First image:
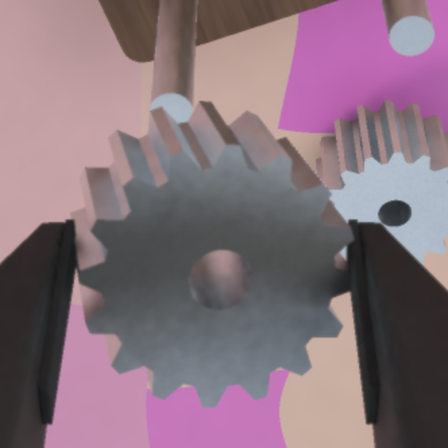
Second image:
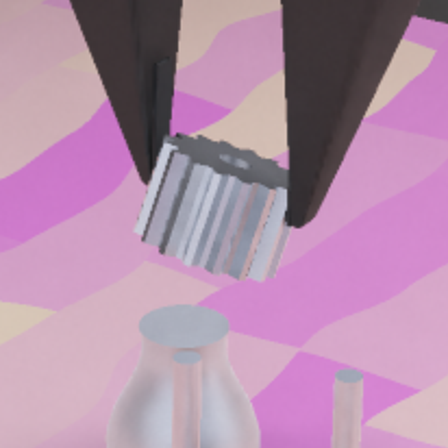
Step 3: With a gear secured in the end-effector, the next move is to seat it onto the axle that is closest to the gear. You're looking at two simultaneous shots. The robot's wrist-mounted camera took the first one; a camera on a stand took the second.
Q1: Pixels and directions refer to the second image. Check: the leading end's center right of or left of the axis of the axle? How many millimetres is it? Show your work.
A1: Leading end at (204, 250), axle at (187, 357)
Gap along the axis ≈ 29.2 mm
Pushed straight on, it lands at (203, 361)
Its miss has a component of 16.2 px right
Scale that way ≈ 4.26 px/mm
Offset = 16.2 / 4.26 = 3.8 mm
Final answer: 3.8 mm right
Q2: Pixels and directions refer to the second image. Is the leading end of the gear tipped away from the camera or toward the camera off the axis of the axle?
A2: toward
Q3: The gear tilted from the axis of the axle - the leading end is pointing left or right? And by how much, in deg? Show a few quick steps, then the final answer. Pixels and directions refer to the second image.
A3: Leading end at (204, 250)
20 mm back along its center line: (232, 170)
If it were straight, that would be at (205, 171)
The difference has a component of 26.7 px right
At about 4.42 px/mm, that's 26.7 / 4.42 = 6.0 mm
Its rear end leans asin(6.0 / 20) = 17° that way, so its leading end points left
Final answer: 17° left
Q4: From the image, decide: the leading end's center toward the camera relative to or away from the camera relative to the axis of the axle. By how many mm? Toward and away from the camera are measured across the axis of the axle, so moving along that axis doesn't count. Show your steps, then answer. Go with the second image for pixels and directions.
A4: The second image: leading end at (204, 250), axle at (187, 357)
The first image: leading end at (195, 222), axle at (171, 111)
Let g be the gap along the axis, d the offset away from the second image's camera, and s the offset to the right in the second image
s ≈ 3.8 mm
In the second image it looks 24.6 mm out along the axis: 0.87 g + 0.49 d = 24.6
In the first image it looks 15.0 mm out along the axis: 0.53 g - 0.68 d - 0.5 s = 15.0
Solving: g = 29.4 mm, d = -2.0 mm
Final answer: 2.0 mm toward
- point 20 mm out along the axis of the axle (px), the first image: (166, 186)
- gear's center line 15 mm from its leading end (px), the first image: (211, 259)
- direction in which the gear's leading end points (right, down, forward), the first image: [-0.16, -0.31, 0.94]
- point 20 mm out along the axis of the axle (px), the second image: (187, 282)
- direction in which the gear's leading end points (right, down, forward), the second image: [-0.33, 0.91, 0.26]
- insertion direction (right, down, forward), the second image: [-0.04, 0.89, 0.46]
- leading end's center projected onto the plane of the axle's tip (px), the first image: (198, 109)
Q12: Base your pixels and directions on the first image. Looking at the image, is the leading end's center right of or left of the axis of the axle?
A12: right
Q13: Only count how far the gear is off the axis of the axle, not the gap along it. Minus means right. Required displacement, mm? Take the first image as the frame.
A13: 4.2 mm
